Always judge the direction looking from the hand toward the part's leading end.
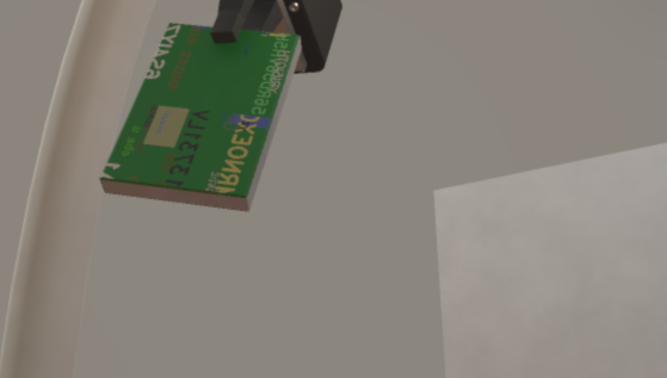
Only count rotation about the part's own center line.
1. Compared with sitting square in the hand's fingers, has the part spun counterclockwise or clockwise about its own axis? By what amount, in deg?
13 degrees counterclockwise
